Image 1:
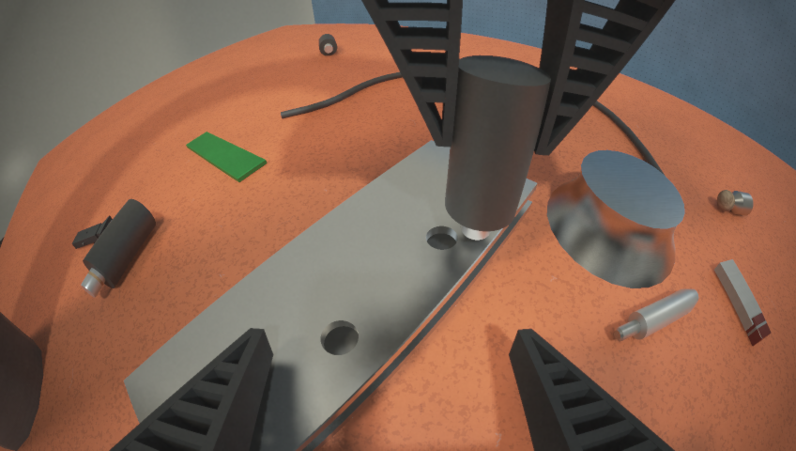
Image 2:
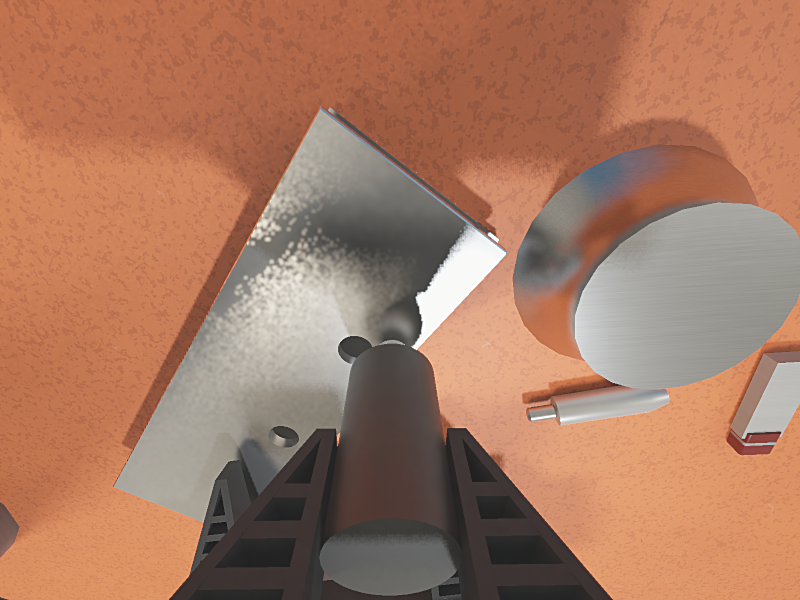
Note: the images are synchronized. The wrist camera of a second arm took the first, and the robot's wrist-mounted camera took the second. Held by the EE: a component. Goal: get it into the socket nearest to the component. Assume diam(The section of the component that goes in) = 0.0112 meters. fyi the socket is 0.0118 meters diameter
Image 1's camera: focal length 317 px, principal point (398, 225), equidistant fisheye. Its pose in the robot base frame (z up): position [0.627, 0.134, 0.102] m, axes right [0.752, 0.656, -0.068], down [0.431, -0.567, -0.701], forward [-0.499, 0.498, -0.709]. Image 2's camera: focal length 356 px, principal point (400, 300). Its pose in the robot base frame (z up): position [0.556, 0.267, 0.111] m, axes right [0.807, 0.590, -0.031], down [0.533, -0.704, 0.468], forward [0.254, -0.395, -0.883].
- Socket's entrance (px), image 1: (441, 237)
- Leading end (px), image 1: (475, 229)
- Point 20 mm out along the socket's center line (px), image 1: (443, 195)
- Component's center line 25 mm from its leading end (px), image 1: (486, 173)
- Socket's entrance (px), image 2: (355, 350)
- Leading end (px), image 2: (392, 353)
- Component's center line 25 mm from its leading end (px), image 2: (391, 412)
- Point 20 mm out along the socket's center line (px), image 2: (345, 393)
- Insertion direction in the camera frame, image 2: [0.03, -0.47, 0.88]
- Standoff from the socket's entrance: 3 mm
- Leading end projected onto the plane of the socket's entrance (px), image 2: (392, 347)
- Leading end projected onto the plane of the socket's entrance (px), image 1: (474, 235)
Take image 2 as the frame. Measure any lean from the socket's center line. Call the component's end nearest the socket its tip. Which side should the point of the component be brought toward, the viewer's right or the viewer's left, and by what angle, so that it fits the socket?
The viewer's right, 3°
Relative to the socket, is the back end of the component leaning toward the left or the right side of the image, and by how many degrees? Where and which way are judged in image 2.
Toward the right side, 3 degrees
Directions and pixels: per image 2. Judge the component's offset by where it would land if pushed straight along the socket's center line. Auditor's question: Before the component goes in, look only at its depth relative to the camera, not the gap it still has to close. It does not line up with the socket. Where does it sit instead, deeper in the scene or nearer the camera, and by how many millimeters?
Nearer the camera, 3 mm
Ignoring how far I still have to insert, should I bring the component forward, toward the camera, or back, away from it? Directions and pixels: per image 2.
I should bring it back.
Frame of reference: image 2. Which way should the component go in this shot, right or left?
It should go left.
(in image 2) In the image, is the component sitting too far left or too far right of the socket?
Right
